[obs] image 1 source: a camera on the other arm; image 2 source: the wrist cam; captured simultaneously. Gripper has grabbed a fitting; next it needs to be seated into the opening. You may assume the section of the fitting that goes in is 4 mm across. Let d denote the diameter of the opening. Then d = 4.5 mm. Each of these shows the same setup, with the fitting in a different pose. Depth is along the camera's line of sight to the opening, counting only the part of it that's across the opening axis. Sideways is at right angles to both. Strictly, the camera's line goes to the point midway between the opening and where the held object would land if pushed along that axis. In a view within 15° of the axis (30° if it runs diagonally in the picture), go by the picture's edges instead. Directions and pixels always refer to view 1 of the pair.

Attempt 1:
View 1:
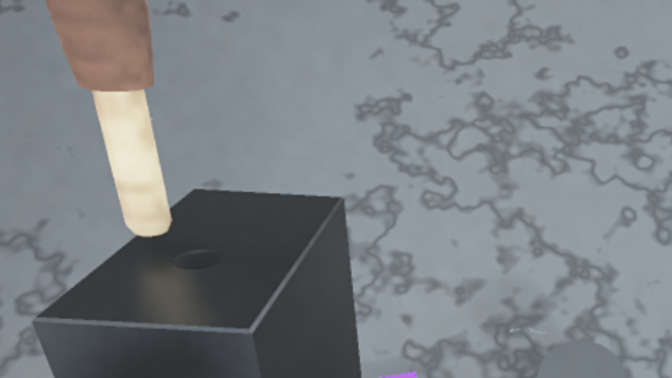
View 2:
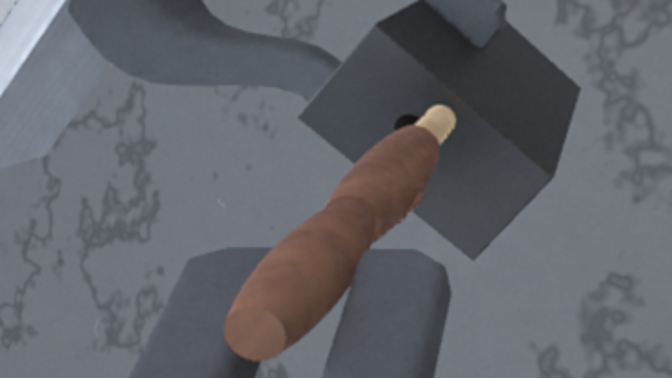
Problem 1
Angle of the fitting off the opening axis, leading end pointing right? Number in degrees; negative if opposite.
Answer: -2

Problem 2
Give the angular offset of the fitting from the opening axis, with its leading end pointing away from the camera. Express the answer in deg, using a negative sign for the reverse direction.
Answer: +1

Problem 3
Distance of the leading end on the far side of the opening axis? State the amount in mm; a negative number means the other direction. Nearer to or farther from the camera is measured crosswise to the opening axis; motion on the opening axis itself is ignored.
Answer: +4.3
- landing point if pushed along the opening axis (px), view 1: [155, 247]
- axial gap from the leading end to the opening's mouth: 1.8 mm

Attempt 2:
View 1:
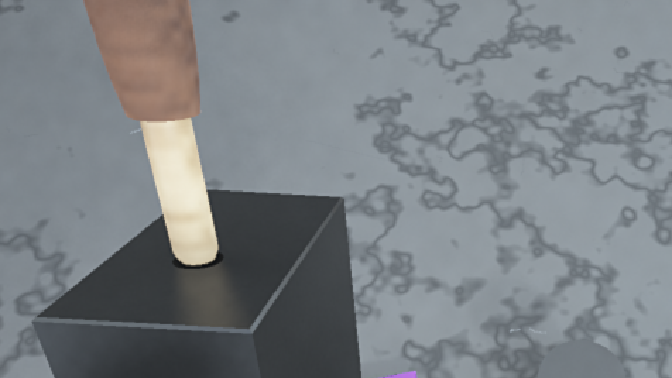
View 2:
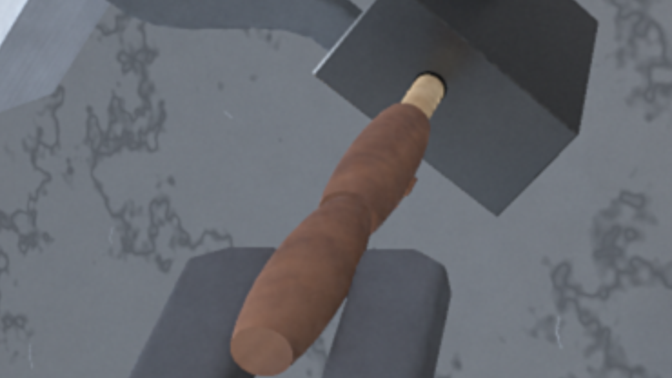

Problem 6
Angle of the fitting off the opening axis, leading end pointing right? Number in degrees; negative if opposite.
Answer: 0

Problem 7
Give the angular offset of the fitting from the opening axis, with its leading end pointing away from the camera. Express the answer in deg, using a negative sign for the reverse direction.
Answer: 0

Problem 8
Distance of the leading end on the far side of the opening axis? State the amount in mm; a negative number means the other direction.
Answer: 0.0
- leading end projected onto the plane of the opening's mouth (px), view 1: [198, 259]
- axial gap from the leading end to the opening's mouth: 0.2 mm

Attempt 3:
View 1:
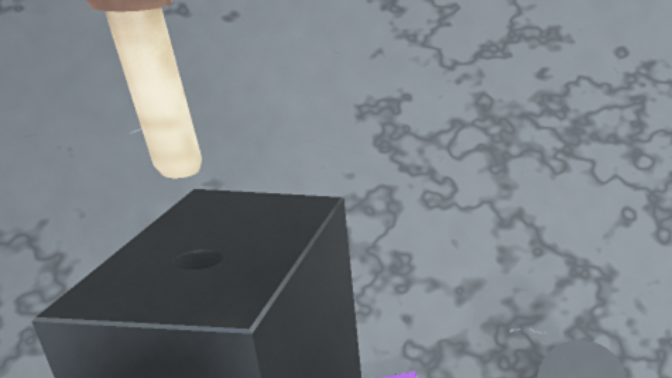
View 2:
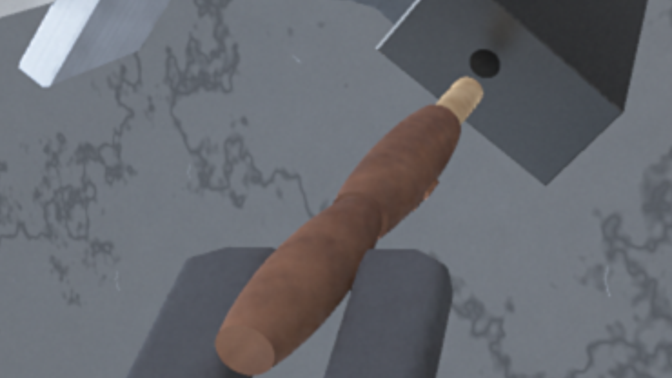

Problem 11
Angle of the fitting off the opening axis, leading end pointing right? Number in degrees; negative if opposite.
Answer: +3

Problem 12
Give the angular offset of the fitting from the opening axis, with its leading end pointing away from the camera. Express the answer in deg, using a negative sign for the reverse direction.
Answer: +4
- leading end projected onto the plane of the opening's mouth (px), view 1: [201, 259]
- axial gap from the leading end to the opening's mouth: 8.4 mm
